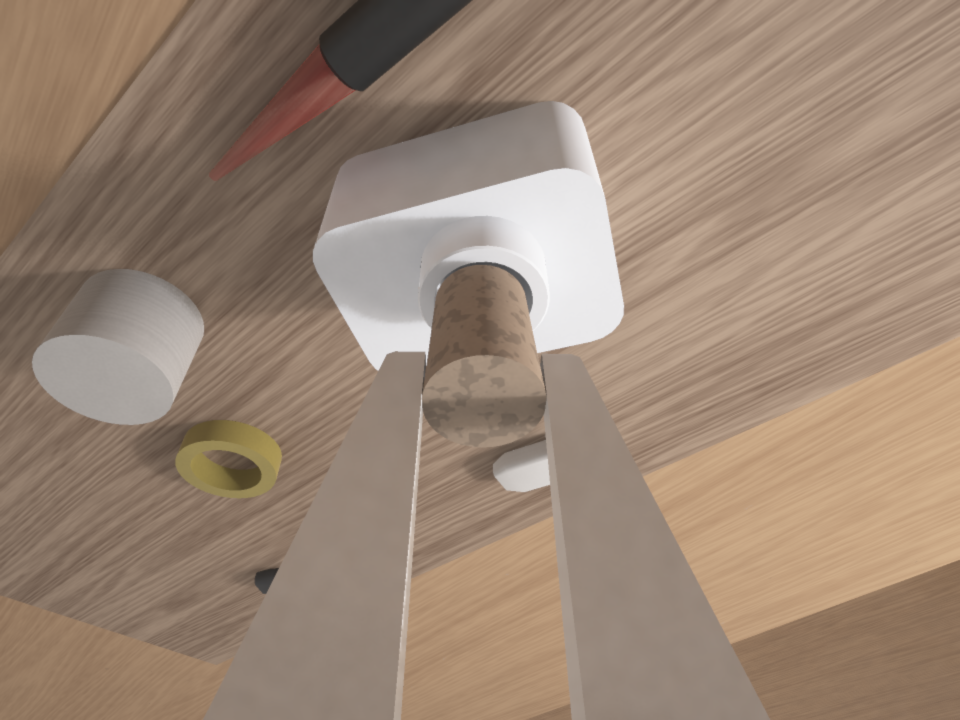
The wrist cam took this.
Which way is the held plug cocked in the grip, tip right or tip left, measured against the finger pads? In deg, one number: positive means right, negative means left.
-1
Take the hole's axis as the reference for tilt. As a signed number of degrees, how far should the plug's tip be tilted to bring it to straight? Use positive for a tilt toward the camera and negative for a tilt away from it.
+6°
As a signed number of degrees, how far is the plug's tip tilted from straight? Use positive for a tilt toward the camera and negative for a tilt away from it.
-6°
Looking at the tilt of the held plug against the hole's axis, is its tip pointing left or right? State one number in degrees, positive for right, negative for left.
-1
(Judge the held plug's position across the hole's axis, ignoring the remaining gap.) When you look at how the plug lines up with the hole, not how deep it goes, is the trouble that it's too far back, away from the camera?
No
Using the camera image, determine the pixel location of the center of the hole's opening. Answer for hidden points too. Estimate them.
(483, 302)
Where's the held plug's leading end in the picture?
(480, 304)
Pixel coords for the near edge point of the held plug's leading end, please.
(480, 264)
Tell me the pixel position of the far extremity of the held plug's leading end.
(481, 340)
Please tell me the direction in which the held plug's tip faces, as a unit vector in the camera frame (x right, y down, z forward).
[-0.02, -0.63, 0.78]
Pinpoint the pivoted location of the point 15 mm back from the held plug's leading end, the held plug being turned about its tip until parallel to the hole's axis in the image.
(481, 355)
